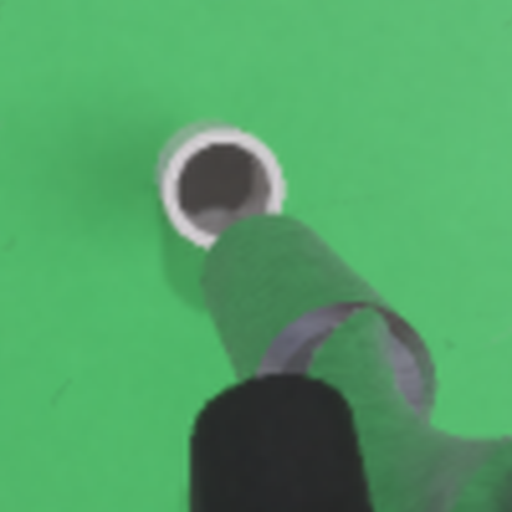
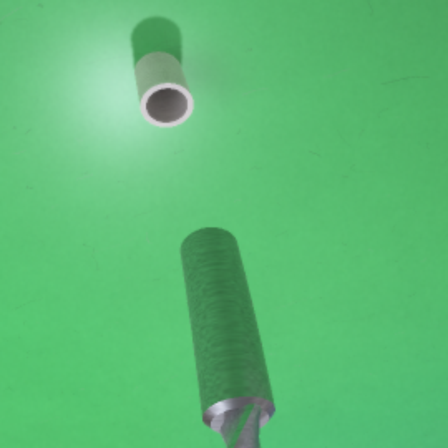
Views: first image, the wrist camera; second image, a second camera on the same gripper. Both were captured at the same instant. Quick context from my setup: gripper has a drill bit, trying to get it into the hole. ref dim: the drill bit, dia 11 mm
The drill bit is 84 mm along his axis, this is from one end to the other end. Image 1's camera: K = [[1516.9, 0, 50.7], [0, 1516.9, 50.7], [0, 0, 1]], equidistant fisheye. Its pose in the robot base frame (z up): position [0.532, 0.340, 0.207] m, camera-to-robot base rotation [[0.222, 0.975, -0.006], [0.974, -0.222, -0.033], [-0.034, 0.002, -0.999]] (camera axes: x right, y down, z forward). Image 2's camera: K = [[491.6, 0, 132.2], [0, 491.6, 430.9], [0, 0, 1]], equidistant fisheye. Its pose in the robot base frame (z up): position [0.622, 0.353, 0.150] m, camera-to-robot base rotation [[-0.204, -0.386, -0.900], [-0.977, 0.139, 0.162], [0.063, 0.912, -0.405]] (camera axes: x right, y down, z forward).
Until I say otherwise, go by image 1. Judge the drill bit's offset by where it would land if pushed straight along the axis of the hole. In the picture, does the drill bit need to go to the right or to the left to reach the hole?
It needs to go to the right.
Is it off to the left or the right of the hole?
left
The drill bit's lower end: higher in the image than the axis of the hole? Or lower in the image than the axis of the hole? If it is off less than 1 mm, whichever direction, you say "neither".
Lower
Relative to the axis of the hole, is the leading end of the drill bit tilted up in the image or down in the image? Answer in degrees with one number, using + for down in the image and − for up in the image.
-2
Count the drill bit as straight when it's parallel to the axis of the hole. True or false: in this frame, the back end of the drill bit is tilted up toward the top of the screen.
False
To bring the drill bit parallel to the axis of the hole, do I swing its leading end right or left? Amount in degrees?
Right, 1°
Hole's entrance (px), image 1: (223, 189)
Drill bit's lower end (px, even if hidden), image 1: (265, 277)
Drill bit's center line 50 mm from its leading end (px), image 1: (393, 461)
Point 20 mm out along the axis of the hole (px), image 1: (238, 207)
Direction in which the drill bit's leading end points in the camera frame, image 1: [0.01, -0.04, 1.00]
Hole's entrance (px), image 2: (167, 105)
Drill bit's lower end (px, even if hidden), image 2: (208, 245)
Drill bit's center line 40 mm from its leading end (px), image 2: (242, 435)
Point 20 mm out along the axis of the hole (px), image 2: (176, 142)
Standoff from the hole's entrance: 59.3 mm
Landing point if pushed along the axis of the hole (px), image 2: (171, 100)
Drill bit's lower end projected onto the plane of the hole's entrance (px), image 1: (213, 203)
